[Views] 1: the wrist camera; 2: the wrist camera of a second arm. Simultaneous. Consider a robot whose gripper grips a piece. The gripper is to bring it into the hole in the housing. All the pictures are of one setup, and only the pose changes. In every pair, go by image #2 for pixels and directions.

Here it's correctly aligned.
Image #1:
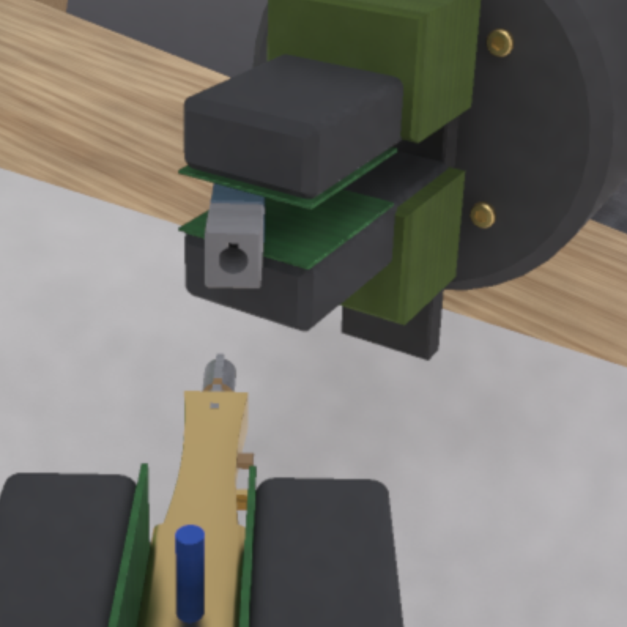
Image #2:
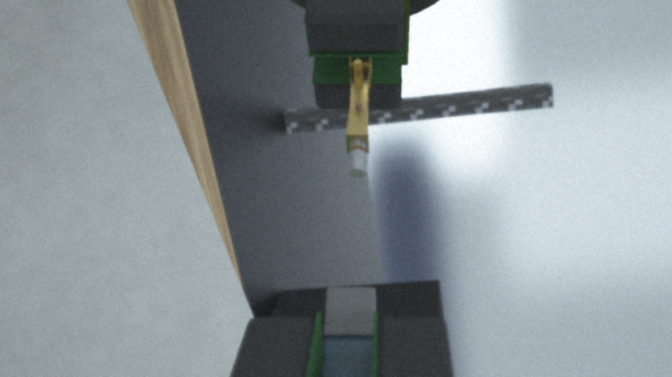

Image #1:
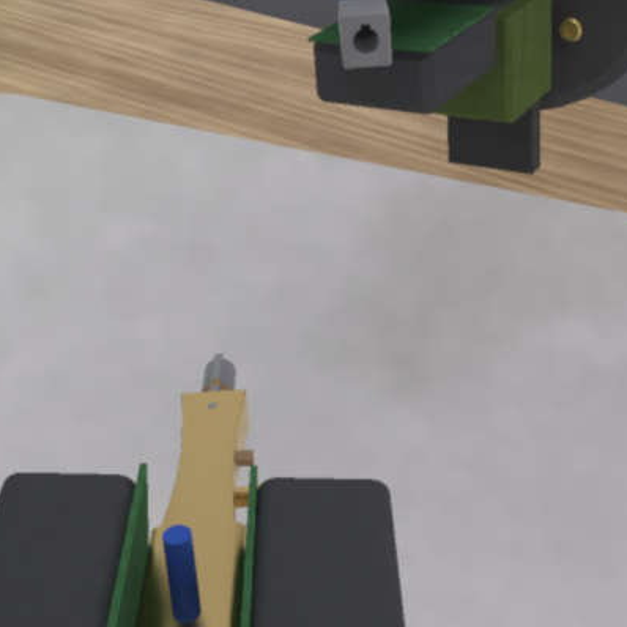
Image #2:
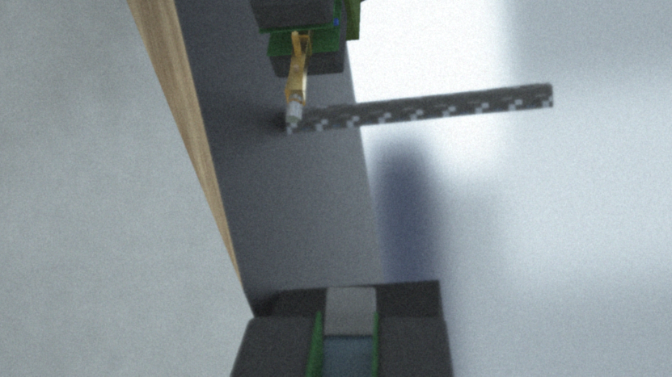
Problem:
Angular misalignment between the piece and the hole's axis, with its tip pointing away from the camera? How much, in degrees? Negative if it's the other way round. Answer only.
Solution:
0.0
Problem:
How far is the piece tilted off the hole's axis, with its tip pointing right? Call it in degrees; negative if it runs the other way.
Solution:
0.0
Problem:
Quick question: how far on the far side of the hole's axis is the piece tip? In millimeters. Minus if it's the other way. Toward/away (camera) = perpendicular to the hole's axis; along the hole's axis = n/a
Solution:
24
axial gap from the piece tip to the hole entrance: 64 mm

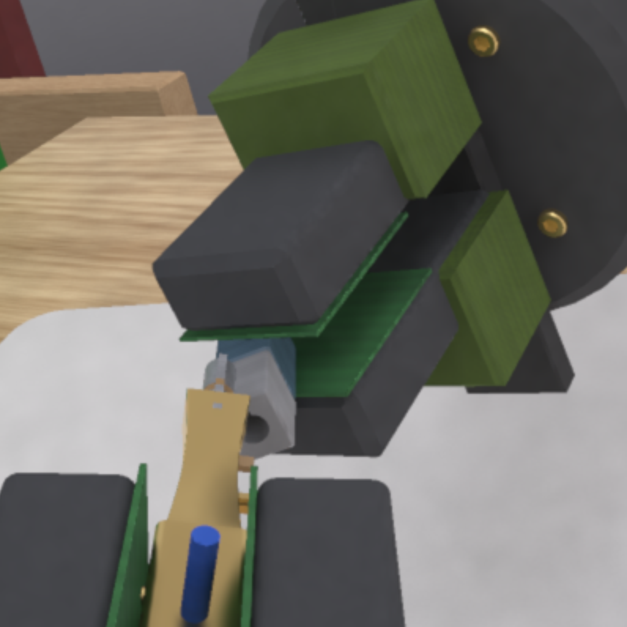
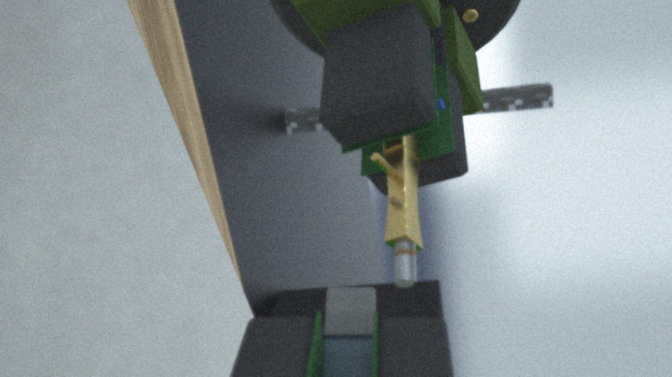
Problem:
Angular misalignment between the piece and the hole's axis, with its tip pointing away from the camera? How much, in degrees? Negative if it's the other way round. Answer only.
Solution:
0.0
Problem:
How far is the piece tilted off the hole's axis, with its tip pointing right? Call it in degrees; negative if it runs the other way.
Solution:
0.0
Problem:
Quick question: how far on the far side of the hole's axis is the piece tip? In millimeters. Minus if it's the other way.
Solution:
-1
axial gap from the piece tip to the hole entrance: 2 mm

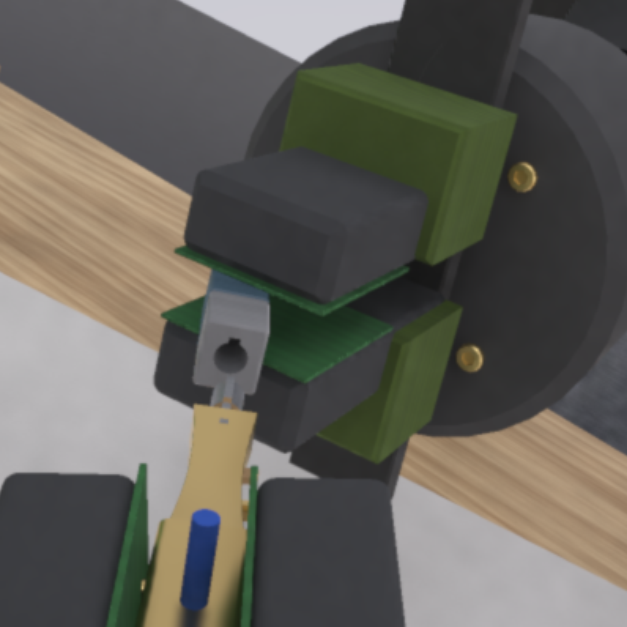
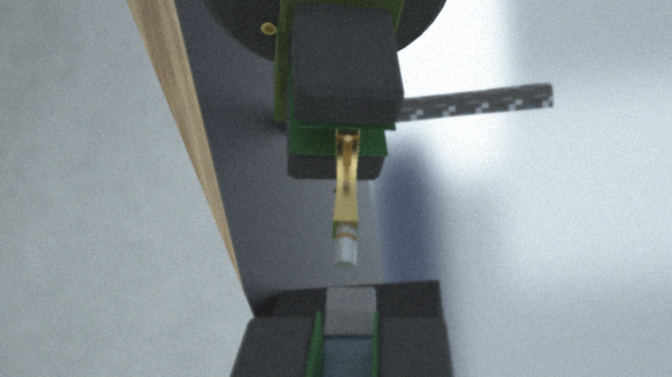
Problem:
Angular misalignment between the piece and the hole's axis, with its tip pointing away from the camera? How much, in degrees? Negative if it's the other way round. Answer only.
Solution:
-2.5
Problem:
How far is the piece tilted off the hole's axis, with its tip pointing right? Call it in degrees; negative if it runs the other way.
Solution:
1.1
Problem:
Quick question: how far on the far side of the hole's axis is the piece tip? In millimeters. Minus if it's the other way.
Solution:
0
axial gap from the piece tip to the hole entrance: 6 mm
